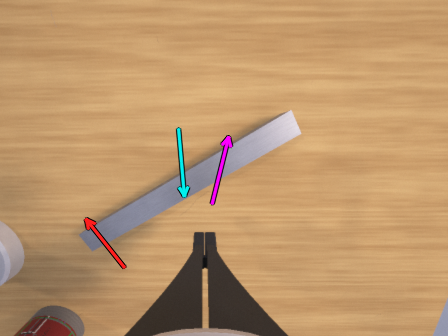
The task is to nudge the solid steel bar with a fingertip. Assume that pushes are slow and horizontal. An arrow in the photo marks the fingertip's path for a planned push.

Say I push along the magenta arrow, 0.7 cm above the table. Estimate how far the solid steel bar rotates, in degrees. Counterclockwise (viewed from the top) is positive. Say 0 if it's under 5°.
15
